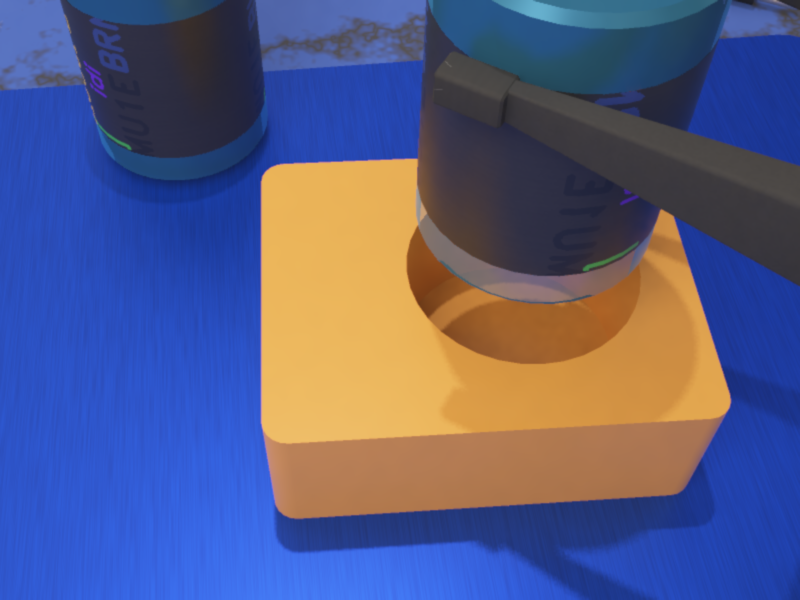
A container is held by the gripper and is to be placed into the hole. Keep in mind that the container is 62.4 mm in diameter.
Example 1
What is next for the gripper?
It's lined up and straight, so push it straight in.
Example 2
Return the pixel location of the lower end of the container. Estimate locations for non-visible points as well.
(532,214)
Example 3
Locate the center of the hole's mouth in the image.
(523,265)
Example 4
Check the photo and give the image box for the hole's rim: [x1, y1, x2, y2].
[406, 180, 640, 363]
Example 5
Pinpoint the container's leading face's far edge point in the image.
(546,138)
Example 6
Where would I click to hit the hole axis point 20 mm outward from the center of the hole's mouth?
(532,219)
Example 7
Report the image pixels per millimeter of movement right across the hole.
3.5
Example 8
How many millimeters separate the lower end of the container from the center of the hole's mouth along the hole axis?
22.8 mm
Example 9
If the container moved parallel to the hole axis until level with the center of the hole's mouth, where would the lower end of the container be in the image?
(522,267)
